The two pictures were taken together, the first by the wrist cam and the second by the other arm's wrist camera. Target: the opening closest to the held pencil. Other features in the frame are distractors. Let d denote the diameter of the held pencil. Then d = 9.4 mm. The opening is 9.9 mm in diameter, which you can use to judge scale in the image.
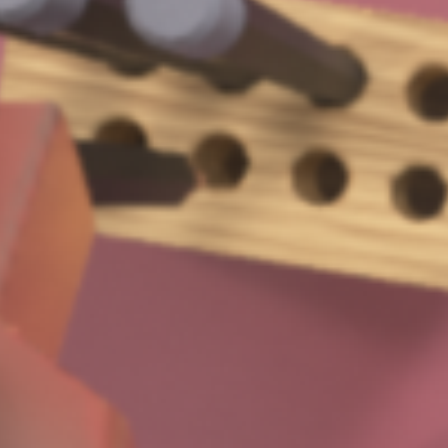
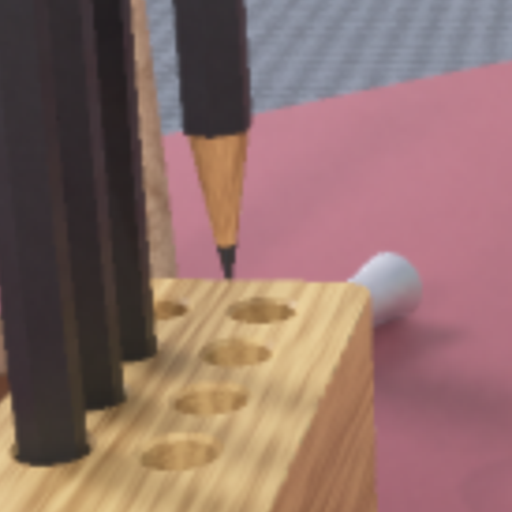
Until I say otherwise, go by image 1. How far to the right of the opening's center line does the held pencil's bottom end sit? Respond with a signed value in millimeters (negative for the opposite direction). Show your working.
Leading end at (206, 181), opening at (219, 162)
Gap along the axis ≈ 16.1 mm
Pushed straight in, it lands at (230, 182)
Its miss has a component of 10.5 px right
Scale that way ≈ 5.98 px/mm
Offset = 10.5 / 5.98 = 1.8 mm
Answer: 1.8
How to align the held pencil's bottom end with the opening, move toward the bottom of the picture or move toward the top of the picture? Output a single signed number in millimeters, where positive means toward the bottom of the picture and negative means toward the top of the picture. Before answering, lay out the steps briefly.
Leading end at (206, 181), opening at (219, 162)
Gap along the axis ≈ 16.1 mm
Pushed straight in, it lands at (230, 182)
Its miss has a component of 20.1 px toward the bottom of the picture
Scale that way ≈ 5.97 px/mm
Offset = 20.1 / 5.97 = 3.4 mm
Answer: -3.4
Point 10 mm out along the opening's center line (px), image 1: (204, 160)
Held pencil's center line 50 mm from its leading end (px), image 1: (93, 173)
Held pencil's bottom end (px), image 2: (229, 279)
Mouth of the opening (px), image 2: (210, 398)
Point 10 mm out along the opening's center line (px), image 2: (205, 328)
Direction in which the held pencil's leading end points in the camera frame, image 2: [0.03, 0.83, 0.55]
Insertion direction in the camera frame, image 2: [0.02, 0.84, 0.53]
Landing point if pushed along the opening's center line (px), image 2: (236, 392)
